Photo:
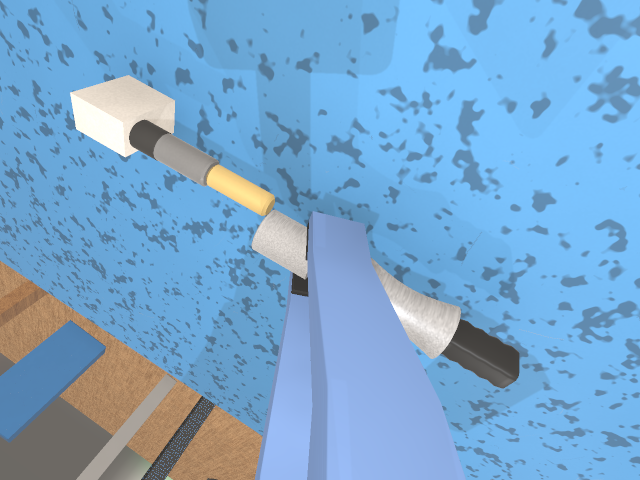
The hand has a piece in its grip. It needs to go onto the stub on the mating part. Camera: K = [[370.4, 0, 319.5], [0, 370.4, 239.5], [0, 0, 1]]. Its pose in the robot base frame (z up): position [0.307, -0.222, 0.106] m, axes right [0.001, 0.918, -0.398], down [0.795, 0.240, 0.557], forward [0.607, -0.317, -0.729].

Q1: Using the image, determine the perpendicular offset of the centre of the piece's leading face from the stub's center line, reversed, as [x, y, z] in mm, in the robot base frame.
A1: [-9.4, 3.3, -0.6]

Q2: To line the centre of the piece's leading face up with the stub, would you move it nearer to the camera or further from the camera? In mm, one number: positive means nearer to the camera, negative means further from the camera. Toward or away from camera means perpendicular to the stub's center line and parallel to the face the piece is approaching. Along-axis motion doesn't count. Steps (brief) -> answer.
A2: Leading end at (263, 229), stub at (270, 207)
Gap along the axis ≈ 0.1 mm
Pushed straight on, it lands at (263, 228)
Its miss has a component of 4.8 px further from the camera
Scale that way ≈ 0.75 px/mm
Offset = 4.8 / 0.75 = 6.4 mm
=> +6.4

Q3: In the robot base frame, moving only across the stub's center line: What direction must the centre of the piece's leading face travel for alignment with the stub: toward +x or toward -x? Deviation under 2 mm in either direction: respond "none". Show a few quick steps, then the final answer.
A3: Move toward the bottom of the picture ≈ -7.6 mm, along [0.68, -0.24, 0.69]
Move further from the camera ≈ -6.5 mm, along [0.66, -0.23, -0.72]
x: -7.6 × 0.68 + -6.5 × 0.66 = -9.5 mm
=> -x

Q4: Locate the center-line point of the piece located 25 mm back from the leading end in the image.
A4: (326, 265)

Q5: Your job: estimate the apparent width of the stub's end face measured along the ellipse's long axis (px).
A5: 18 px

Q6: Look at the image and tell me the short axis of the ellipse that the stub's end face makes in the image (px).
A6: 5 px

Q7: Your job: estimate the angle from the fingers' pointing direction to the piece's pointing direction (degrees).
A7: 66°

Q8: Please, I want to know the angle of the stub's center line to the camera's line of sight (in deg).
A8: 75°

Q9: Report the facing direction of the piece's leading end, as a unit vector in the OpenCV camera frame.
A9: [-0.87, -0.49, 0.10]

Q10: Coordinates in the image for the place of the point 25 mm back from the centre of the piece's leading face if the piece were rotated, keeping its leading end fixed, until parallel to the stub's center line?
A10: (326, 265)

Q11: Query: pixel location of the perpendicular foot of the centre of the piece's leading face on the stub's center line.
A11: (270, 207)
